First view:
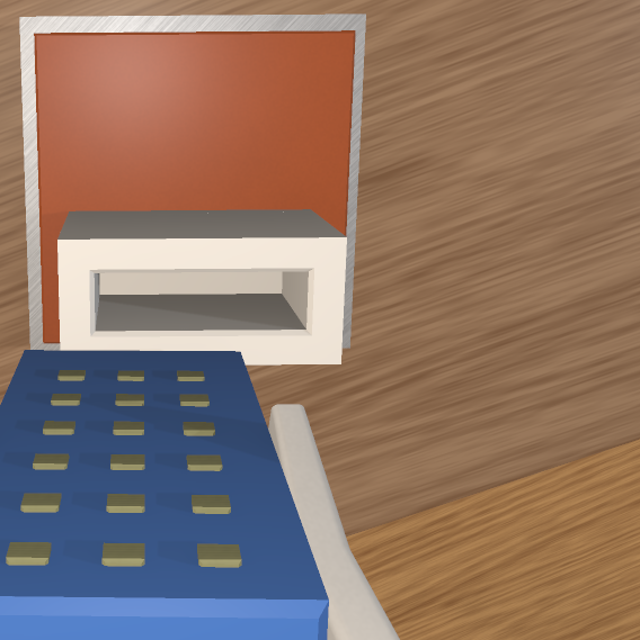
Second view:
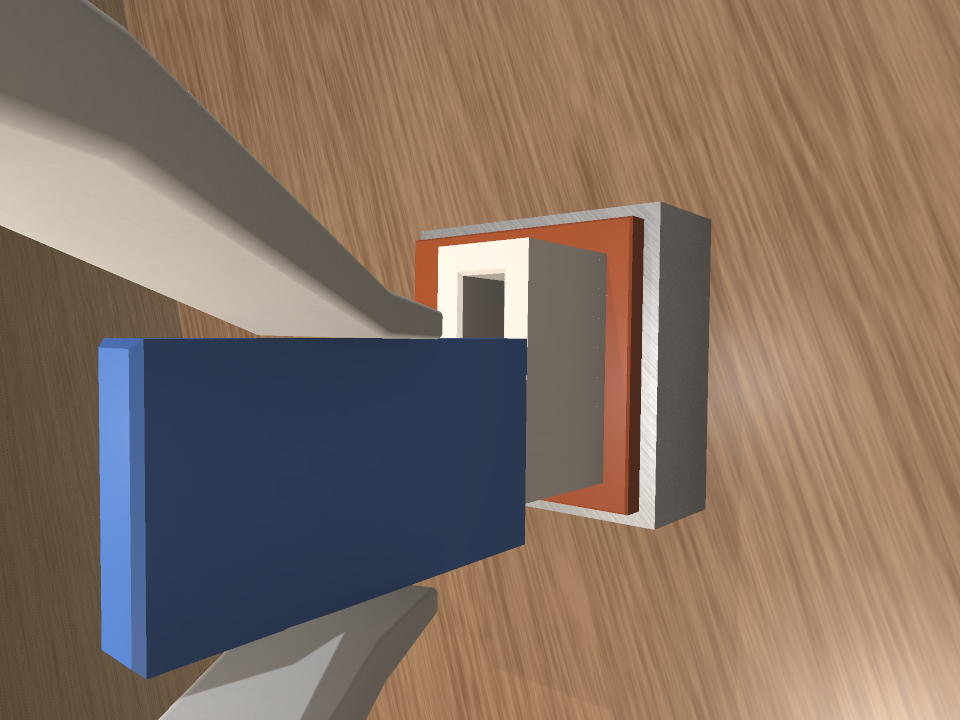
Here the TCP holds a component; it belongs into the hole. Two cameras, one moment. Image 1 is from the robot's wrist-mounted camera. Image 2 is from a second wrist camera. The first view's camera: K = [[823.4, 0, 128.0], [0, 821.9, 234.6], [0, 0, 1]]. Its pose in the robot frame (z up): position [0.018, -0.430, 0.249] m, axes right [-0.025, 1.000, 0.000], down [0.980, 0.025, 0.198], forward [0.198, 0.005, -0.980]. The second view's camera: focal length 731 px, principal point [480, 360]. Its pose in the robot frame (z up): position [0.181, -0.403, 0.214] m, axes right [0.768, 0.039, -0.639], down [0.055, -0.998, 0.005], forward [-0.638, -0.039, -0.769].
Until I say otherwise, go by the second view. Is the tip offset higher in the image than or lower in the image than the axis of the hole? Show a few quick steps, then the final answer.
Tip at [508, 438], hole at [479, 369]
Gap along the axis ≈ 6.5 mm
Pushed straight in, it lands at [525, 436]
Its miss has a component of 70.4 px down in the image
Scale that way ≈ 4.2 px/mm
Offset = 70.4 / 4.2 = 16.8 mm
So: lower

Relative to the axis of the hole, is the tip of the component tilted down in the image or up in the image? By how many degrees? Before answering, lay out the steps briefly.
Tip at [508, 438]
50 mm back along its center line: [329, 468]
If it were straight, that would be at [331, 464]
The difference has a component of 4.7 px down in the image
At about 5.81 px/mm, that's 4.7 / 5.81 = 0.8 mm
Its rear end leans asin(0.8 / 50) = 1° that way, so its tip points up in the image
So: up, 1°

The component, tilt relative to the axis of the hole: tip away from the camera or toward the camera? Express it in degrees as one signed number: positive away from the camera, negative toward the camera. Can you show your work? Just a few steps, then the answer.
If it were straight, the component would be seen about 38° from end-on
It's seen about 39° from end-on
Its rear end leans 39 - 38 = 1° away from the camera, so its tip points toward the camera
So: -1

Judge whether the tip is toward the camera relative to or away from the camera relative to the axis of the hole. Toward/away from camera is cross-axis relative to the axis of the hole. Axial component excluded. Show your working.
The second view: tip at [508, 438], hole at [479, 369]
The first view: tip at [132, 375], hole at [201, 302]
Let g be the gap along the axis, d the offset away from the second view's camera, and s the offset downward in the second view
s ≈ 16.7 mm
In the second view it looks -6.1 mm out along the axis: 0.64 g + 0.77 d - 0.06 s = -6.1
In the first view it looks 10.5 mm out along the axis: 0.29 g - 0.94 d - 0.17 s = 10.5
Solving: g = 6.6 mm, d = -12.1 mm
So: toward

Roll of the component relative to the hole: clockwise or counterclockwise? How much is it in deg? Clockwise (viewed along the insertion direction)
0°

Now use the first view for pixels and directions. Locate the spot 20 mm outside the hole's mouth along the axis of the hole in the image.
[210, 331]

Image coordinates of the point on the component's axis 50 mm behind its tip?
[127, 491]

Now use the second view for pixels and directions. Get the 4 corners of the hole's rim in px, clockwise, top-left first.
[460, 275], [502, 272], [499, 466], [458, 460]

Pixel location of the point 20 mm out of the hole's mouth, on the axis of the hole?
[422, 370]

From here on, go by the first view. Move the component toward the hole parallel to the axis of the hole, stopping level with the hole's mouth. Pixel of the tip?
[132, 364]

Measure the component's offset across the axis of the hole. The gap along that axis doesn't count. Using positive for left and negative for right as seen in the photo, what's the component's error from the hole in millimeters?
+16.9 mm

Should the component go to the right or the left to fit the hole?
It should go to the right.
